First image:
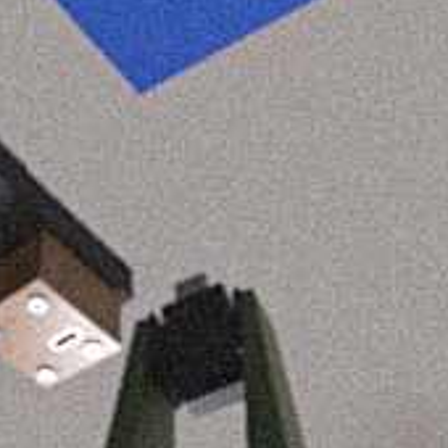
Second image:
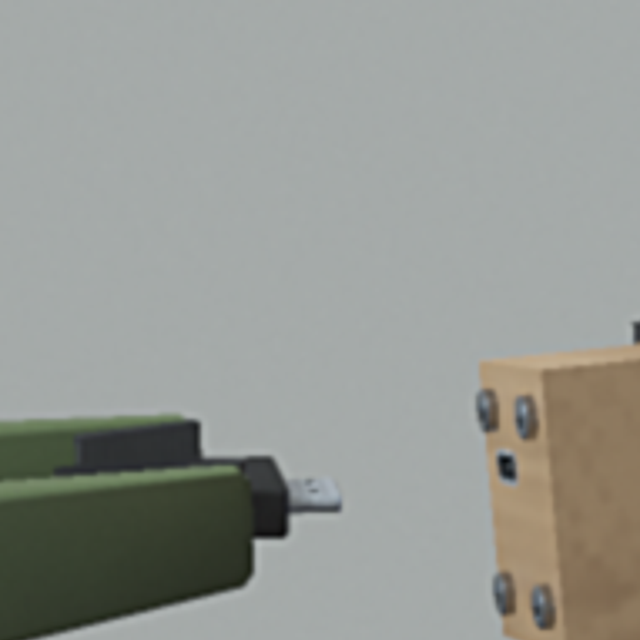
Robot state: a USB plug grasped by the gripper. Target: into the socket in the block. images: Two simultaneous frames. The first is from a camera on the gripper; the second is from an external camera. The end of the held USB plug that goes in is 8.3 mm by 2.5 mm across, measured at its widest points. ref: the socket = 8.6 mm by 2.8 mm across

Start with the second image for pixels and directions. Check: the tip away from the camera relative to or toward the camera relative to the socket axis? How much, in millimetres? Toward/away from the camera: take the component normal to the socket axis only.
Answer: Away, 43.8 mm

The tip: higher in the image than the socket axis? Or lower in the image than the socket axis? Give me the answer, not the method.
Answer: Lower

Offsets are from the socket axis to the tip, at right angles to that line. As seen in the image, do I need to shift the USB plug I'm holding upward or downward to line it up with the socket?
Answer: upward

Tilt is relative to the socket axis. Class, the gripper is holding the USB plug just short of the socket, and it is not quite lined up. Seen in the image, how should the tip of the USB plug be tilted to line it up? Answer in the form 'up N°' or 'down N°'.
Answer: up 4°

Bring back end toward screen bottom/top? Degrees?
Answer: Toward screen bottom, 4°

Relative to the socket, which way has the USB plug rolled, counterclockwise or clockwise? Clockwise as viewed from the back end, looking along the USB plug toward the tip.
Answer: Clockwise
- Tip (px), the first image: [190, 280]
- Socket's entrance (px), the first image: [65, 339]
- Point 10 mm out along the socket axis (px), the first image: [63, 367]
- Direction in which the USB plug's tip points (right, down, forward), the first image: [-0.17, -0.53, 0.83]
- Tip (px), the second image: [337, 494]
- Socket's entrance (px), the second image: [507, 467]
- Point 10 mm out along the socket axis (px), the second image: [422, 476]
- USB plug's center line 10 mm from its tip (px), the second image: [257, 497]
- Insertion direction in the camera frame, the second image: [0.96, -0.11, 0.24]
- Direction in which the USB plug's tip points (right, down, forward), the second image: [0.98, -0.03, 0.19]
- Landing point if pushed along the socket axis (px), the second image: [424, 485]
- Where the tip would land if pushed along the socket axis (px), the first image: [186, 249]
